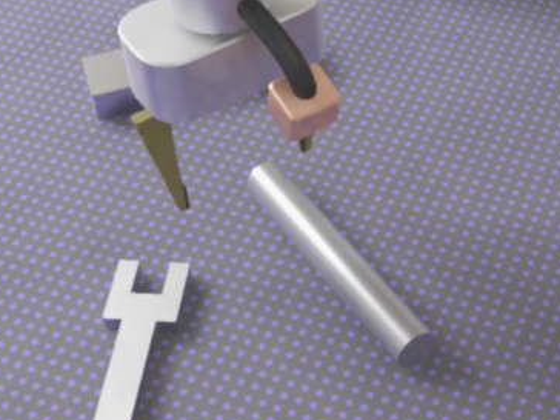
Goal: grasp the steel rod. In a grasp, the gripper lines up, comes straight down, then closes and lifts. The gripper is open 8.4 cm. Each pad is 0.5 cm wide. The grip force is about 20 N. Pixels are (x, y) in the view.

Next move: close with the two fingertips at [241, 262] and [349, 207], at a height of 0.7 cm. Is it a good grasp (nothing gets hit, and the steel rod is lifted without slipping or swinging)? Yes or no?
No
